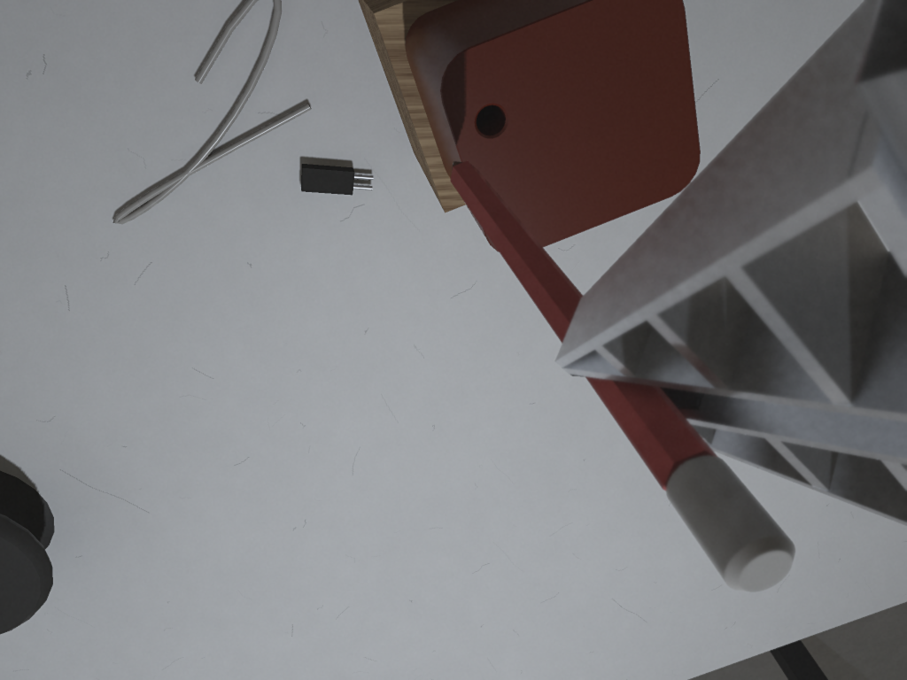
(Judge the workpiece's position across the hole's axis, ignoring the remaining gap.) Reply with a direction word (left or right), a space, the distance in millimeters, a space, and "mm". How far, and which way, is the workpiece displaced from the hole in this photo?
left 10.8 mm
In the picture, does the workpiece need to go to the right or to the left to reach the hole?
It needs to go to the right.
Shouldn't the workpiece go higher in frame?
Yes
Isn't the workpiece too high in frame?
No
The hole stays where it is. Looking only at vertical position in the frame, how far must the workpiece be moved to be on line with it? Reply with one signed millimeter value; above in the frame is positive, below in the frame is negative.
+10.0 mm
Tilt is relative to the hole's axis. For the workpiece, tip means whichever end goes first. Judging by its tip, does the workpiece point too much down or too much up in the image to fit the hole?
down
